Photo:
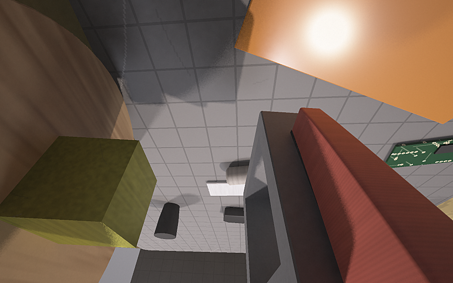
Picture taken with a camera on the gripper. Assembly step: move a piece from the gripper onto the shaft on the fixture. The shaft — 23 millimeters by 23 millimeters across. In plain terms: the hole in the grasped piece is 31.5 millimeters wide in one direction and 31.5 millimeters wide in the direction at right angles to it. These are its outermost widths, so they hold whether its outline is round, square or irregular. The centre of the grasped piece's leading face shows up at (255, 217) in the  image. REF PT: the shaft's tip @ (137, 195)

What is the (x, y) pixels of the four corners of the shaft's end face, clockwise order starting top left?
(138, 140), (157, 180), (135, 248), (101, 221)

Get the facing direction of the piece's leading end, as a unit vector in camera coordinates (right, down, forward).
[-1.00, -0.06, -0.01]

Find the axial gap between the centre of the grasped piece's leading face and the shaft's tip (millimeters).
34.3 mm

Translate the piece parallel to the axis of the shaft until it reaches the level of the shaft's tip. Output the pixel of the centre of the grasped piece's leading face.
(129, 210)

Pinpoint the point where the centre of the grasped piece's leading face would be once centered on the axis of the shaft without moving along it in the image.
(253, 201)

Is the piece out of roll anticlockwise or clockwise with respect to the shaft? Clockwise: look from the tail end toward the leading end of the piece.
Clockwise

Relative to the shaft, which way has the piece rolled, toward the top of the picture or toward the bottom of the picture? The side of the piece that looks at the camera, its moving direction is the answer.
Up

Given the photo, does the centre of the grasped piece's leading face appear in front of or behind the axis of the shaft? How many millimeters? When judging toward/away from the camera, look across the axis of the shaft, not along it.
In front, 3.3 mm

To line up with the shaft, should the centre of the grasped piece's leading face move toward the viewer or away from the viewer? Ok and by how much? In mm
Away, 3.3 mm

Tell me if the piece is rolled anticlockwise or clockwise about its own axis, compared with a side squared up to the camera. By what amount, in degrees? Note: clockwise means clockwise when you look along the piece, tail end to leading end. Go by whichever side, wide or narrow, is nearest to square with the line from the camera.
Clockwise, 28°

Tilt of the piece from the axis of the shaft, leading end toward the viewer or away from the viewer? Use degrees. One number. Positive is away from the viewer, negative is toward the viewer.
0

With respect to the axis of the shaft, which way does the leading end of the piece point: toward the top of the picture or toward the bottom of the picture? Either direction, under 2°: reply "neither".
neither

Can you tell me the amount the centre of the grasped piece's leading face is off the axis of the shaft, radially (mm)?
5.3 mm
